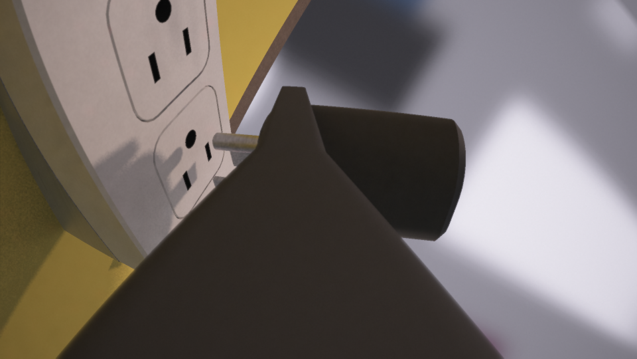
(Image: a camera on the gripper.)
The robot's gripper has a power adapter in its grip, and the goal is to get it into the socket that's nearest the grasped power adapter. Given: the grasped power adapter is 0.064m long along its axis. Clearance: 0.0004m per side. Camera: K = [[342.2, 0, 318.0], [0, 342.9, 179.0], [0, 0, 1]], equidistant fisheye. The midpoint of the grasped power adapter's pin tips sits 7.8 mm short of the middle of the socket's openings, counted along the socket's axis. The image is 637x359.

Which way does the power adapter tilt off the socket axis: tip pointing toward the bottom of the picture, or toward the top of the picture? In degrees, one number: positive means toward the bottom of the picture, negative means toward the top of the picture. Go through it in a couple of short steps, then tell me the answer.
Tip at (220, 157)
50 mm back along its center line: (399, 176)
If it were straight, that would be at (393, 209)
The difference has a component of 32.6 px toward the top of the picture
At about 3.87 px/mm, that's 32.6 / 3.87 = 8.4 mm
Its back end leans asin(8.4 / 50) = 10° that way, so its tip points toward the bottom of the picture
=> 10
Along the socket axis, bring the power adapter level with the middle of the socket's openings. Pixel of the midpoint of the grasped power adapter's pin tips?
(197, 150)
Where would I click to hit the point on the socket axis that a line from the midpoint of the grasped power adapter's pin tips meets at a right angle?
(217, 160)
